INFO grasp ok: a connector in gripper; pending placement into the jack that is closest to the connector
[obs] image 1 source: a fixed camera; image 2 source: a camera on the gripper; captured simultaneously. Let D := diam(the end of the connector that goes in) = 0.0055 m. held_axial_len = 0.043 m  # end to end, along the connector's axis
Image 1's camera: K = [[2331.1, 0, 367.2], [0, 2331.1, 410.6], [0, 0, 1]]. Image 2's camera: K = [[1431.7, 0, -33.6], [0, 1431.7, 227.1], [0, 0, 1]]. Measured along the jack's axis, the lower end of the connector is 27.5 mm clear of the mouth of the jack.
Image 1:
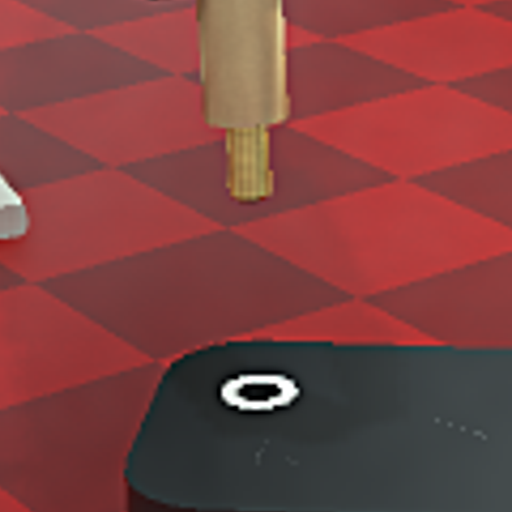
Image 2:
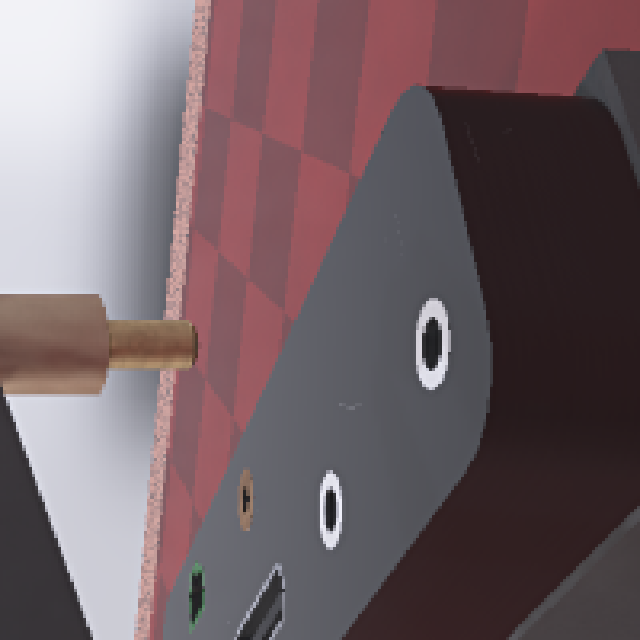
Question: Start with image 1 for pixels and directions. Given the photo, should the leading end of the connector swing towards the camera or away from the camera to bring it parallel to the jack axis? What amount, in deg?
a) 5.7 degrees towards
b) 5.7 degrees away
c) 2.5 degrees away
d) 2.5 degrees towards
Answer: b
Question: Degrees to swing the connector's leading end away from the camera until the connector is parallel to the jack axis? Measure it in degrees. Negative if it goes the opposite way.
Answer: +5.7
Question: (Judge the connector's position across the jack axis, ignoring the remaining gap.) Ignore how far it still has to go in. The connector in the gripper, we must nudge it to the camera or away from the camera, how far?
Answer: To the camera, 2.4 mm.
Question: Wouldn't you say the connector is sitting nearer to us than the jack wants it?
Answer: No
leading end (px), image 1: (250, 198)
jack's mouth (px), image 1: (258, 391)
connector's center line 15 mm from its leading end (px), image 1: (244, 87)
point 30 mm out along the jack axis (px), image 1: (251, 187)
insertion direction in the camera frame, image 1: [0.01, 0.90, 0.45]
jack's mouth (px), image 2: (432, 344)
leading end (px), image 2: (194, 344)
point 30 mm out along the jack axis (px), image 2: (170, 328)
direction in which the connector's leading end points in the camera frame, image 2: [0.99, 0.01, 0.13]
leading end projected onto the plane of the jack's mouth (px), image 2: (437, 359)
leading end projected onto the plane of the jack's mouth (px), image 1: (257, 384)
